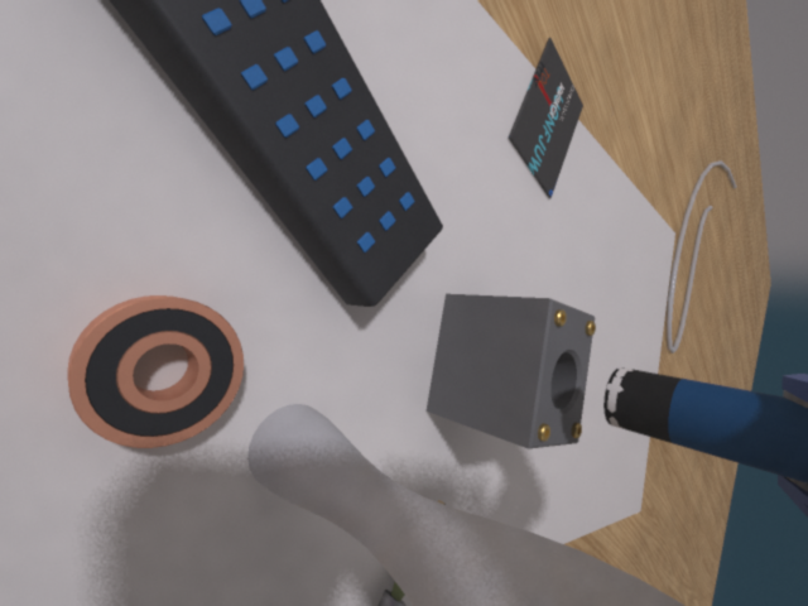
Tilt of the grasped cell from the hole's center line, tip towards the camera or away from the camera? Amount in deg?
Away, 1°
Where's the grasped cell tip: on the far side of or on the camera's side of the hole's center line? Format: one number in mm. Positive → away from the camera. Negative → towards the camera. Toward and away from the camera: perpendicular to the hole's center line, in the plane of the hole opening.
-3.0
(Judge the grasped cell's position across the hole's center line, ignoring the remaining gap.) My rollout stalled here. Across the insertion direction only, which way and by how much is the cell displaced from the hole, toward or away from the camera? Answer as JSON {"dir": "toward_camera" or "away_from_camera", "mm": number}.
{"dir": "toward_camera", "mm": 3.0}
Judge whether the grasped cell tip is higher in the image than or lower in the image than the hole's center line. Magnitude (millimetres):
Lower, 1.3 mm
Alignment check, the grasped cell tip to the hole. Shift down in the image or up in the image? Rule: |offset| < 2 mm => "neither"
neither
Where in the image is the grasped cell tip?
(615, 395)
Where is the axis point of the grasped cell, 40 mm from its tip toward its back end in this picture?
(796, 439)
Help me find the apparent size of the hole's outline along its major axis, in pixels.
58 px
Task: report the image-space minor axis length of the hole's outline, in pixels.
26 px
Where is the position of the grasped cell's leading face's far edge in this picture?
(626, 398)
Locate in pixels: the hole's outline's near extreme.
(553, 378)
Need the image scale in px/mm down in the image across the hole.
2.9
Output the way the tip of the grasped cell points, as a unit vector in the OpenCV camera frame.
[-0.64, -0.07, 0.76]
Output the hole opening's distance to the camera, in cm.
15.1 cm
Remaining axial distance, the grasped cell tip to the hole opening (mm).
17.1 mm
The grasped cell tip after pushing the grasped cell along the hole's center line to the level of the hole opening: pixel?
(562, 384)
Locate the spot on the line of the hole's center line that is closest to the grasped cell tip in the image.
(619, 392)
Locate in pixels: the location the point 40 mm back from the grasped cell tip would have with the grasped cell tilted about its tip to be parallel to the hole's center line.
(797, 435)
